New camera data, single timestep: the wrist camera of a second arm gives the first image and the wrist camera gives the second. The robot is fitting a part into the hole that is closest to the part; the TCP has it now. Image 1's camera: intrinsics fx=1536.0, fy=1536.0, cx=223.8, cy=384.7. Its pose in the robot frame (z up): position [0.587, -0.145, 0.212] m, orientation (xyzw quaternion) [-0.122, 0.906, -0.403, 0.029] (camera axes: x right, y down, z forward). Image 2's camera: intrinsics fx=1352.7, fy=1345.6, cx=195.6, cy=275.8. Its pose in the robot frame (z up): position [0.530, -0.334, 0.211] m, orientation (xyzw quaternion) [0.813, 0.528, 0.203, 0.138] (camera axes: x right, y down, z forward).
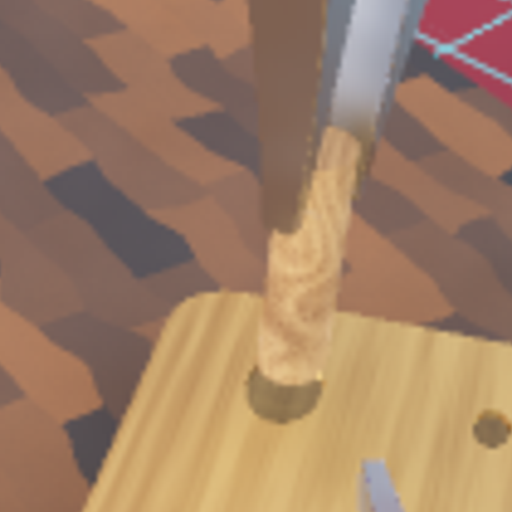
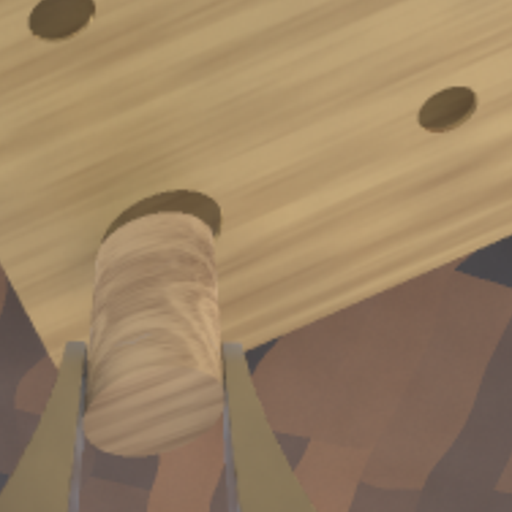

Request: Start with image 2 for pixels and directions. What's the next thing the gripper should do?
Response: Swing the part's back end 9.8° right, pivoting on its tip. Shift the part 1.9 mm right. Then guide it straight in.
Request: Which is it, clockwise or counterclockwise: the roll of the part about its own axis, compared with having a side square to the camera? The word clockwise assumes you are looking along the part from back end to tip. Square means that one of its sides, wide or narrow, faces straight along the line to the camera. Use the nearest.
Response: counterclockwise
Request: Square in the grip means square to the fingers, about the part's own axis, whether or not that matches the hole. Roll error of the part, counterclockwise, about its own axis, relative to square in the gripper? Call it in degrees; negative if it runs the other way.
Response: 23.6
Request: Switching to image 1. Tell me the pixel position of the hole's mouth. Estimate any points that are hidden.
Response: [284, 386]
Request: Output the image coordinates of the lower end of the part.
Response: [292, 357]
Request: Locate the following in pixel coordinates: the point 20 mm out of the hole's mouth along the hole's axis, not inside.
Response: [293, 295]
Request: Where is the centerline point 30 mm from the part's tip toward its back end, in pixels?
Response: [314, 198]
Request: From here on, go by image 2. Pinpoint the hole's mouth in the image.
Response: [162, 235]
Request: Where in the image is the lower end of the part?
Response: [154, 252]
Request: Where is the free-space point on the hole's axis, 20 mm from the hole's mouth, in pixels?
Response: [186, 297]
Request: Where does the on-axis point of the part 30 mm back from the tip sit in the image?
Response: [154, 369]
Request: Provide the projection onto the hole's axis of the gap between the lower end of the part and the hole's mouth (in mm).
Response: 5.1 mm
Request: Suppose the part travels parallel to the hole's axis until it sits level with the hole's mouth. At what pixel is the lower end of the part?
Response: [149, 237]
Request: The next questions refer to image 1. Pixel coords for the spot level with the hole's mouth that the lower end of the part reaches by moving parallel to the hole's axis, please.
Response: [290, 380]
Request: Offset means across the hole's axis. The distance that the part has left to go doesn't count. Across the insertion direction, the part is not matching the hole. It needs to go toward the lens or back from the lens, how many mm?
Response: Toward the lens, 1.8 mm.
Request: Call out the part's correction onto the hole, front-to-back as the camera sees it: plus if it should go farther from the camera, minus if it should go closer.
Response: -1.8 mm
